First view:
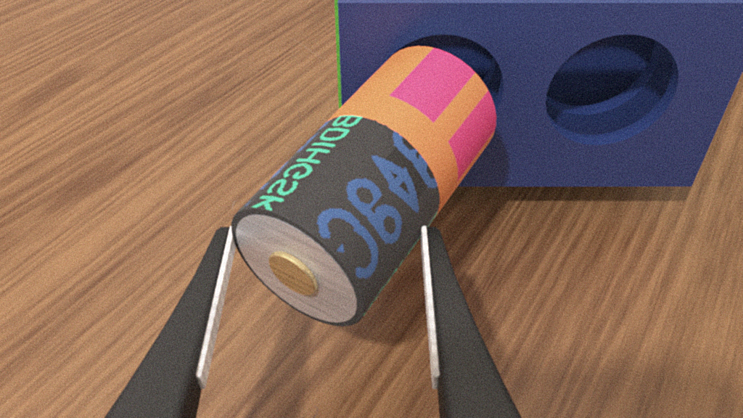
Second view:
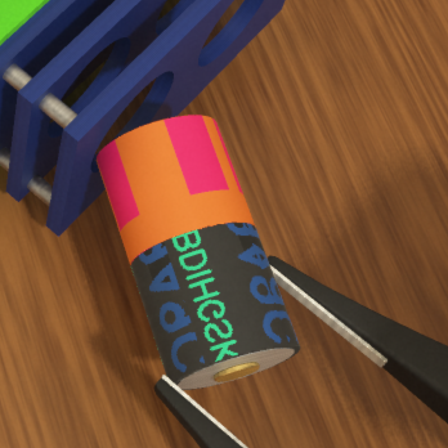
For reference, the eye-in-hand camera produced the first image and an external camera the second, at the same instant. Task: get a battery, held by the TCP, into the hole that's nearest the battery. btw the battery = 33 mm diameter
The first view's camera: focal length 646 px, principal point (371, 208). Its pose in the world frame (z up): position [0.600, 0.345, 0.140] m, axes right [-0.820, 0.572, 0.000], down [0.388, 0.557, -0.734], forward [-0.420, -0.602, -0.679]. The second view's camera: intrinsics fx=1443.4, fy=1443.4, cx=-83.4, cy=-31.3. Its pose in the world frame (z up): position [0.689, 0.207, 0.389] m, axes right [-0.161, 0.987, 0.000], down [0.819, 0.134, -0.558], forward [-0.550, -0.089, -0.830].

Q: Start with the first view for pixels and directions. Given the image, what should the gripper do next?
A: Tilt the battery's back end 32.2 deg to the right, pivoting on its tip. Shift the battery 0.9 mm to the right and 2.7 mm further from the camera. Then push it straight in.
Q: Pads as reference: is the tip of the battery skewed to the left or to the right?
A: Right
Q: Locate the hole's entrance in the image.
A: (438, 93)
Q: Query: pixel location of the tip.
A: (436, 103)
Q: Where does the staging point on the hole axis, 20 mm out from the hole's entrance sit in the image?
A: (445, 138)
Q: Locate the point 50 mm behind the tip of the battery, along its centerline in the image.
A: (325, 234)
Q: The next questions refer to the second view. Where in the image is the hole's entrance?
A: (132, 122)
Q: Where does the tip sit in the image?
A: (156, 141)
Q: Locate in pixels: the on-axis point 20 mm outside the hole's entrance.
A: (191, 169)
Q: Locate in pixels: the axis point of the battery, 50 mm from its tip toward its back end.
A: (220, 325)
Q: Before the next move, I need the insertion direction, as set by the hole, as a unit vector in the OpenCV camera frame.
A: [-0.72, -0.58, 0.39]
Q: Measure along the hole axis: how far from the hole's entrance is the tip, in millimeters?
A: 8.7 mm
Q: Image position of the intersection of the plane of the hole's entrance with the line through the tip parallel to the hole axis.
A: (130, 121)
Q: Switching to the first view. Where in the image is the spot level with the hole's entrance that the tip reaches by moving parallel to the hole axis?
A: (434, 85)
